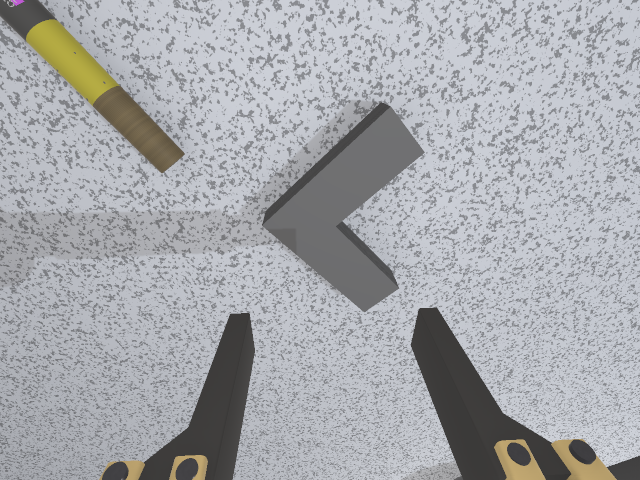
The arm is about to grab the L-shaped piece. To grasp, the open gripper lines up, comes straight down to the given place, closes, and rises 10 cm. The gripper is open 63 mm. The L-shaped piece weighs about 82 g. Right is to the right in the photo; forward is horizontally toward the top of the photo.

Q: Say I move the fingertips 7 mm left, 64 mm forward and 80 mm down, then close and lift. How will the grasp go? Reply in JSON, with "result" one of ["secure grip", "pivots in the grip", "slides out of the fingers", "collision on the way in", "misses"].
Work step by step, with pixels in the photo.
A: Open fingertips: (248, 122) and (371, 122)
Their height above the table: 8 mm
Way in: a finger hits the L-shaped piece at (377, 118).
Answer: {"result": "collision on the way in"}
